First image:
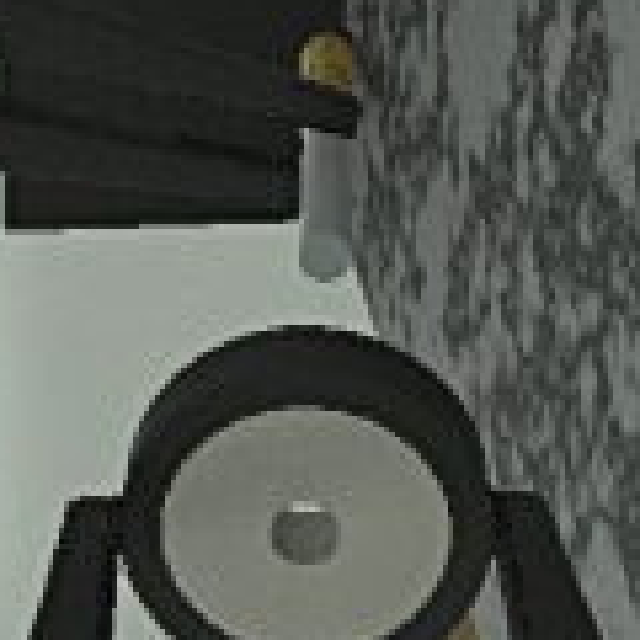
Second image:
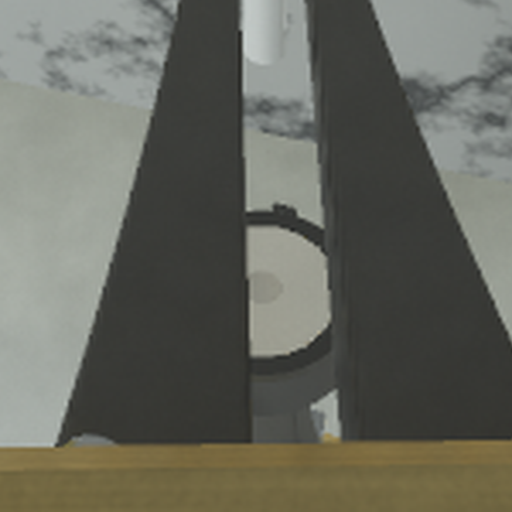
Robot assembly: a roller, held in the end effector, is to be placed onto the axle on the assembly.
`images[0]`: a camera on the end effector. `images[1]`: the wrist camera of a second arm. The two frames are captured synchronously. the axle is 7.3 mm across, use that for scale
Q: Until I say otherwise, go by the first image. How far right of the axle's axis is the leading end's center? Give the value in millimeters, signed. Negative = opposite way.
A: -1.6
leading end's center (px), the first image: [306, 483]
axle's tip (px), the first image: [324, 257]
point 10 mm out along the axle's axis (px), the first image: [324, 289]
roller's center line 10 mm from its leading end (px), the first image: [305, 533]
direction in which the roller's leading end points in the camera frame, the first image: [0.05, -0.42, 0.91]
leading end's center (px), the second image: [262, 287]
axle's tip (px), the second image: [265, 50]
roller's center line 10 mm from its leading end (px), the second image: [262, 322]
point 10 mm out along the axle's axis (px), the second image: [265, 93]
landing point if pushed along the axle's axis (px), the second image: [261, 56]
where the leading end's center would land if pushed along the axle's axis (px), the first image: [313, 259]
